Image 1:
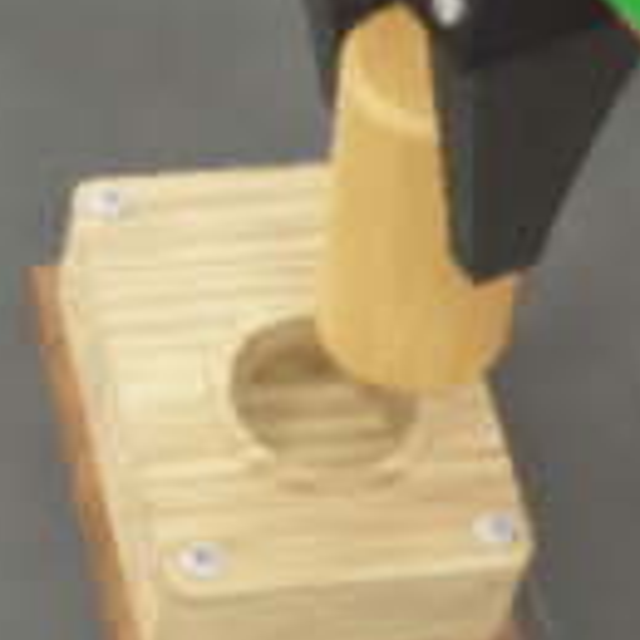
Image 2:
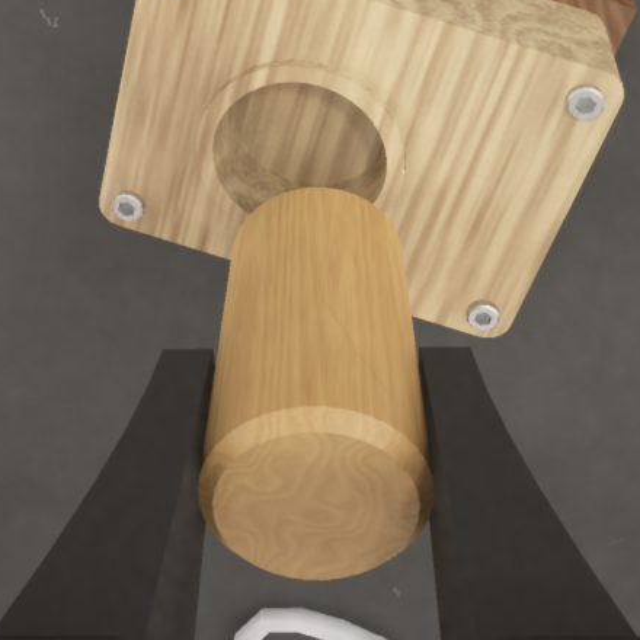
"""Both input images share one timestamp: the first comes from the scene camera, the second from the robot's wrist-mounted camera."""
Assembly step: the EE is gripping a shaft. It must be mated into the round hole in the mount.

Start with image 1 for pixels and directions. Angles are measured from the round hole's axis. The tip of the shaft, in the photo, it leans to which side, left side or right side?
right

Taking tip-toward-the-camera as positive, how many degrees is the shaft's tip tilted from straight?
4 degrees

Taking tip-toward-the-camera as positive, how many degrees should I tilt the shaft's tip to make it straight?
-4 degrees

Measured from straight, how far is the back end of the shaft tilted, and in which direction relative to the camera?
4°, away from the camera

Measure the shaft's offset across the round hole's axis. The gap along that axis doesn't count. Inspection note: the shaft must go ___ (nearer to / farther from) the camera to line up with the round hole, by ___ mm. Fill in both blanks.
Nearer to, 14 mm

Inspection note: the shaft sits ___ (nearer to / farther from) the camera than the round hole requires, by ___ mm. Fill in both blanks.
Farther from, 14 mm

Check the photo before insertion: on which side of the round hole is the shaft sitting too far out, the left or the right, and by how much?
The right, 10 mm
